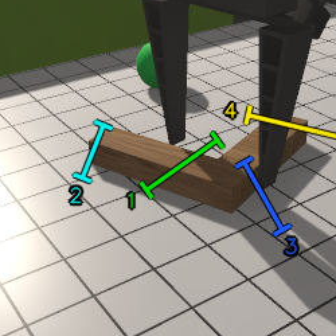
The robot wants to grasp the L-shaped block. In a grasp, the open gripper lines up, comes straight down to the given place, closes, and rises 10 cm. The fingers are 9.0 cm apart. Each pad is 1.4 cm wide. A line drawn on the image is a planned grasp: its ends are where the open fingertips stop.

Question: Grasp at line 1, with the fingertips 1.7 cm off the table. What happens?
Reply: It's held firmly, and lifts cleanly.
